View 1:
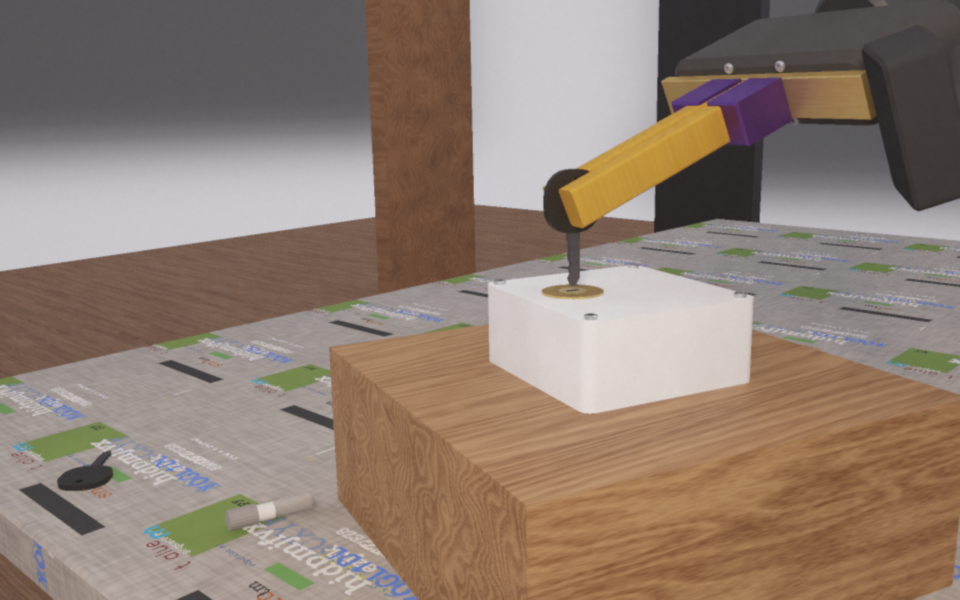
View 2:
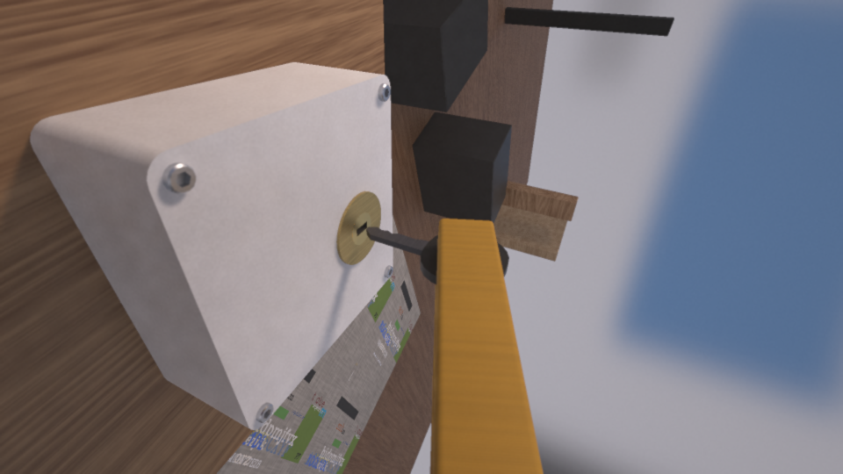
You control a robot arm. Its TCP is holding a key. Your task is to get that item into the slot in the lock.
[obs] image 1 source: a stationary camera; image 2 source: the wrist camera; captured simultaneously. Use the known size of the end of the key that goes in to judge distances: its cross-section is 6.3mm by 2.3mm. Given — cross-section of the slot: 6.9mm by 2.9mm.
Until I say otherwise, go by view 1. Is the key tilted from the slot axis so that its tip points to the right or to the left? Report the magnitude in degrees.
0°
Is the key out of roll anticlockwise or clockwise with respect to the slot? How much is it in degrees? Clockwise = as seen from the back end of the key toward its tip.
0°
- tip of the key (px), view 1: (572, 284)
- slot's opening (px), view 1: (572, 290)
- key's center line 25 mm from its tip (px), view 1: (572, 229)
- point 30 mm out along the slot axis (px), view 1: (572, 223)
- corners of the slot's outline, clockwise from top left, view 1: (564, 290), (577, 289), (580, 290), (567, 291)
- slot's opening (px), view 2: (361, 228)
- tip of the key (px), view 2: (367, 230)
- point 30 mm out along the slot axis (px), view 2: (437, 251)
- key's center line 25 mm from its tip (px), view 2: (430, 249)
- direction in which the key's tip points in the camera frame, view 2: [-0.90, -0.27, 0.34]
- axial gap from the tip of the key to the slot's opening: 2.5 mm
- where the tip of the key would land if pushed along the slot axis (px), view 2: (361, 228)
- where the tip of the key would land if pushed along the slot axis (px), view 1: (572, 290)
